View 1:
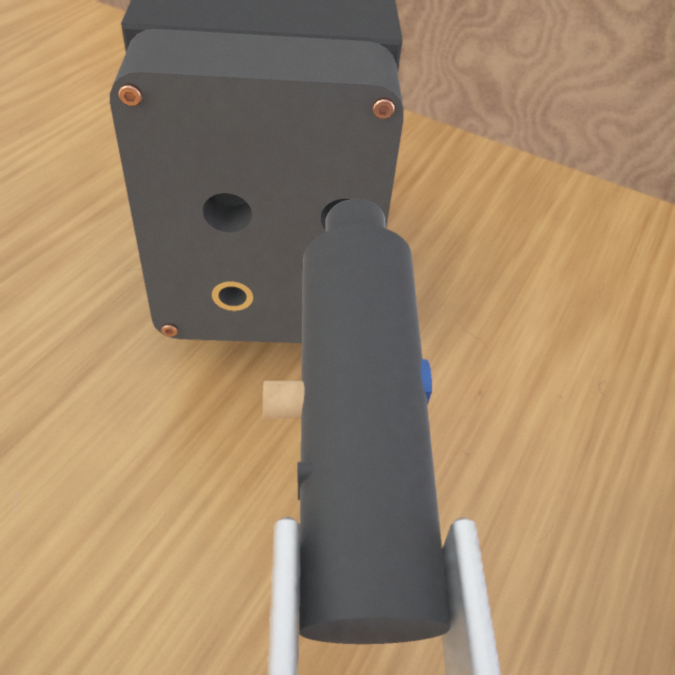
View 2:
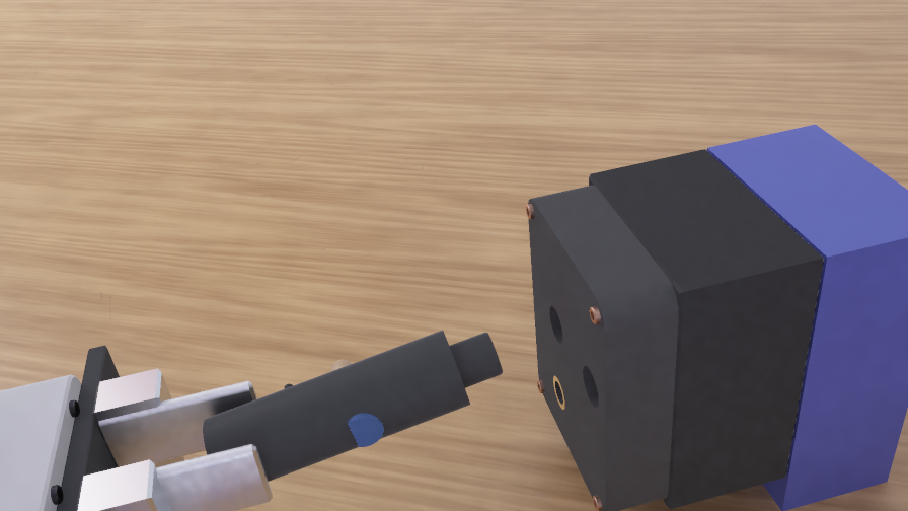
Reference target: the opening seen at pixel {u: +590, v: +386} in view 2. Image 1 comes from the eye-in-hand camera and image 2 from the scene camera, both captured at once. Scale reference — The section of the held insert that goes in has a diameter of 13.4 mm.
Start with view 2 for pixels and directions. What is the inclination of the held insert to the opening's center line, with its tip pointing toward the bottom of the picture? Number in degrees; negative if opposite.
-7
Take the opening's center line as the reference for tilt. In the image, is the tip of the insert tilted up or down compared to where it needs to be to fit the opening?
up
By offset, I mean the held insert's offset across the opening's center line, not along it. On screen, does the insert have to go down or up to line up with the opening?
Down
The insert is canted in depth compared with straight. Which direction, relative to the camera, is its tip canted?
Toward the camera
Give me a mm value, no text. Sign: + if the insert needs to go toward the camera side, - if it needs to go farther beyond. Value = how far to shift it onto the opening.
-16.4
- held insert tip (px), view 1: x=355, y=218
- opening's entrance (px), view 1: x=344, y=218
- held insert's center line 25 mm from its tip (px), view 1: x=359, y=309
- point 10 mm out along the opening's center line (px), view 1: x=345, y=241
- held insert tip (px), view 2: x=495, y=352
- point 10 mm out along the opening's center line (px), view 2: x=560, y=394
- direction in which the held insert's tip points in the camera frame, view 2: [0.94, -0.34, 0.06]
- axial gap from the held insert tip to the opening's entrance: 29.9 mm
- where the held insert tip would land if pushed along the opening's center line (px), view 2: x=589, y=329
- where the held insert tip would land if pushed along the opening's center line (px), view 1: x=351, y=144
